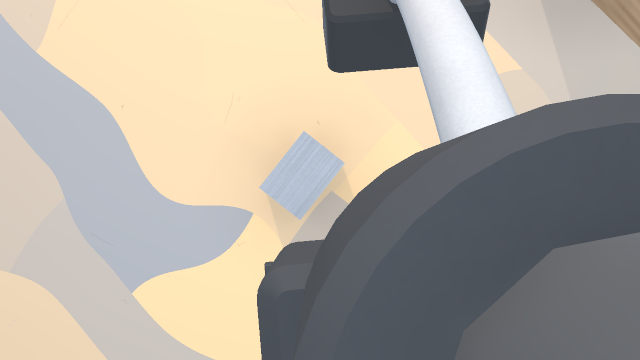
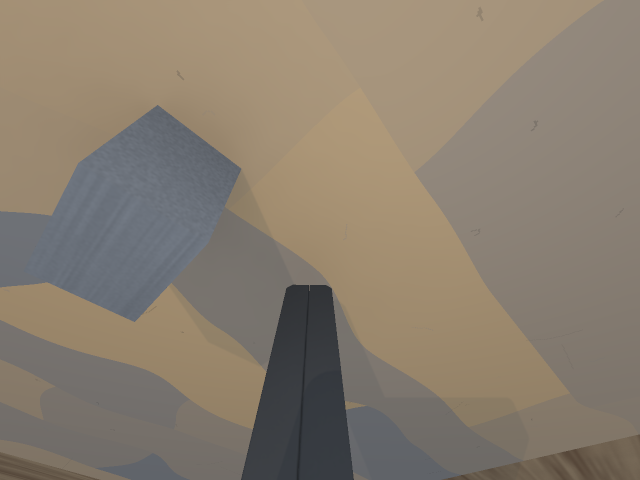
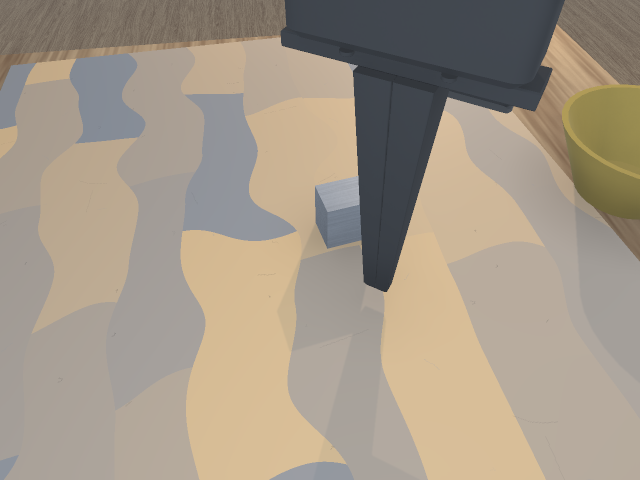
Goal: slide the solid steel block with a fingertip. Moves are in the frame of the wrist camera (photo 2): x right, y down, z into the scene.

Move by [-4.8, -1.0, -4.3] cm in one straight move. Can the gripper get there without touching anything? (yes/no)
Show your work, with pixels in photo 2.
Path of the gripper's tip: [309, 291] to [10, 271]
Height above the table: 0.6 cm to 3.4 cm
After 3.3 cm, a finger hits the solid steel block at [152, 302].
Answer: no

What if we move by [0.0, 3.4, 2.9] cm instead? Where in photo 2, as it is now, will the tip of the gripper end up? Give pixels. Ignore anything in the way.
[311, 367]
